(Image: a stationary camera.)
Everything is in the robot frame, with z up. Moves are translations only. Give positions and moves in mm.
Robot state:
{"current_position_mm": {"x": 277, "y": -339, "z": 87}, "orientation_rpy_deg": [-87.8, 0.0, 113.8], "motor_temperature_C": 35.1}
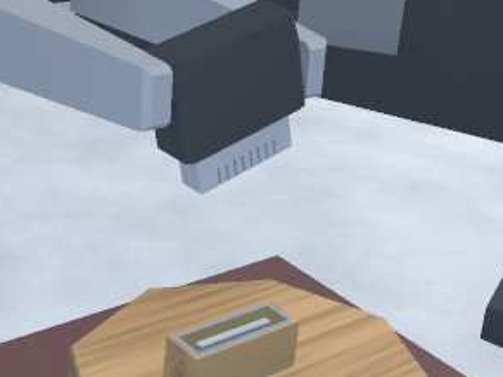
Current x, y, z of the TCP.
{"x": 277, "y": -339, "z": 87}
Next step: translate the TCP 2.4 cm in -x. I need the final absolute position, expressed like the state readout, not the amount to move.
{"x": 253, "y": -339, "z": 87}
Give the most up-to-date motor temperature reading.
35.1 C
